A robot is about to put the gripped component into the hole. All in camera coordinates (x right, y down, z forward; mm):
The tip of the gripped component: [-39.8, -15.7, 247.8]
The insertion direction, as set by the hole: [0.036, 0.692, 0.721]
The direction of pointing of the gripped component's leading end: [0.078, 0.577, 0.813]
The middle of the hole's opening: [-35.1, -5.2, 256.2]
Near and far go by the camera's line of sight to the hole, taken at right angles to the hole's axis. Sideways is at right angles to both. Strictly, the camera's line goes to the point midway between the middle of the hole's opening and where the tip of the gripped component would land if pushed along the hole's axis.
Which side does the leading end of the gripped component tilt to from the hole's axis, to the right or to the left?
Right
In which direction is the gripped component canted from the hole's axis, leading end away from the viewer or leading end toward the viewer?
Away
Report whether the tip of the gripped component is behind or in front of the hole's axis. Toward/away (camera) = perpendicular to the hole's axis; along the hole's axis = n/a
Behind
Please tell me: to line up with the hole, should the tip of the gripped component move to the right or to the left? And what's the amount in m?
Right, 0.0037 m
